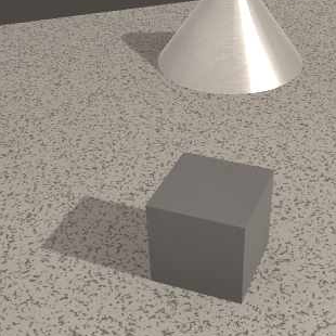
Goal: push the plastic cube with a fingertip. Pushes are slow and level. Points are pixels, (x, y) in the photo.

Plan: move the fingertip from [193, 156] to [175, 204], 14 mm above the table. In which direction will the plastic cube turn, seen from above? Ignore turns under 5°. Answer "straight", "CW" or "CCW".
CCW
